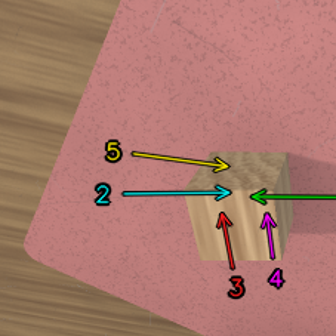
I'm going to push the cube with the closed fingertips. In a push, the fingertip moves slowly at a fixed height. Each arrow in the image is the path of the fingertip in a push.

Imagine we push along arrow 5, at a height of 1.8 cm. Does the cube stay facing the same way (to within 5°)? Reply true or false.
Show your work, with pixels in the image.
The push goes from [133, 153] to [227, 166].
In the image, it goes mostly right.
The center of mass is at [245, 204].
The push's line passes above the center of mass.
Pushing right, above the center of mass, turns it clockwise.
Answer: false
